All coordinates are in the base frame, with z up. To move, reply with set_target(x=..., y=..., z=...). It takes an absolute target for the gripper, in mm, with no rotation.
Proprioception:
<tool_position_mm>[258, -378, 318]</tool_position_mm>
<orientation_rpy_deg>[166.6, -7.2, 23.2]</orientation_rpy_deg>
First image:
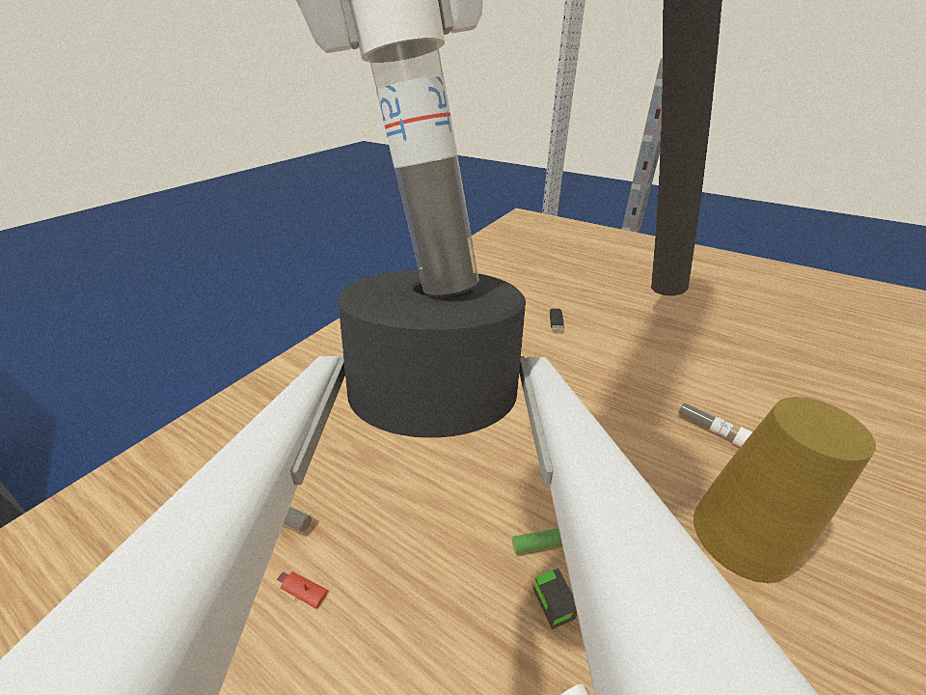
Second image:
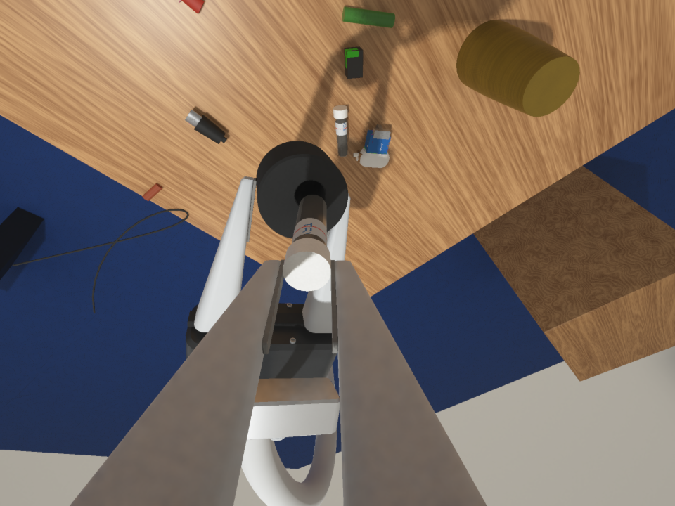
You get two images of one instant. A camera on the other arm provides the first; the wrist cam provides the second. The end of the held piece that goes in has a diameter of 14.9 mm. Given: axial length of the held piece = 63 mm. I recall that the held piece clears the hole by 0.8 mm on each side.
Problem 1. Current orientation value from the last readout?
[166.6, -7.2, 23.2]
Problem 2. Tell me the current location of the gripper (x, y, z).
[258, -378, 318]
